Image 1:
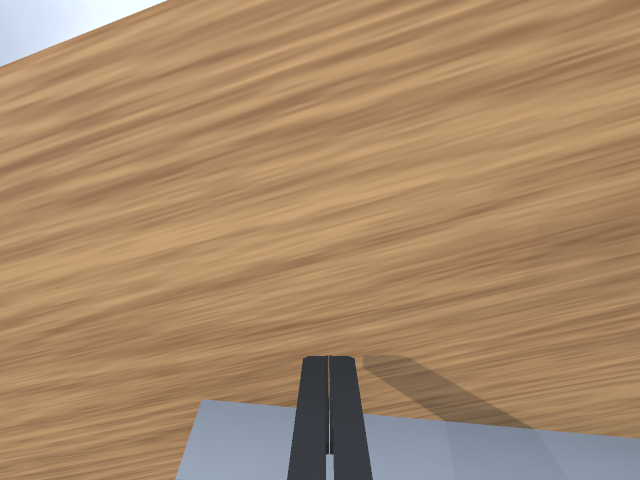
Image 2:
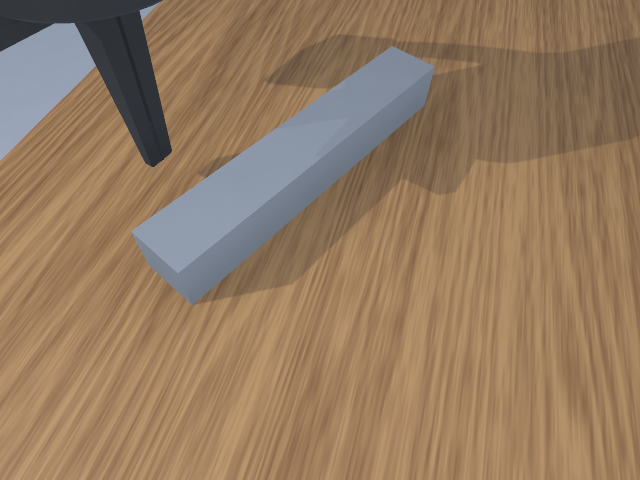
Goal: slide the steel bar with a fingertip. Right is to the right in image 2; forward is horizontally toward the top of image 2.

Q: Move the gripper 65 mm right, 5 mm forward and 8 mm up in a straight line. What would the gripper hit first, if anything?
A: The steel bar
